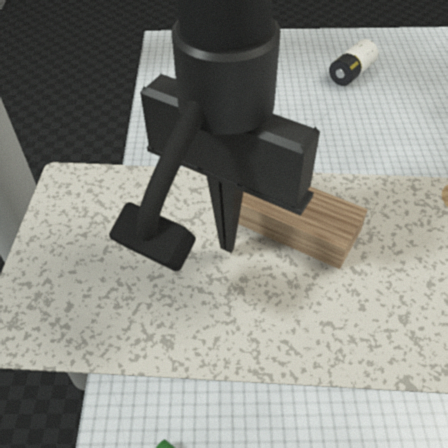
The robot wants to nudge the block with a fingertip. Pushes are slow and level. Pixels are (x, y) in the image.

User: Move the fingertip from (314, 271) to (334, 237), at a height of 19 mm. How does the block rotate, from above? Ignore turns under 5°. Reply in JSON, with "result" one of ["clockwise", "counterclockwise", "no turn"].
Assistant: {"result": "counterclockwise"}
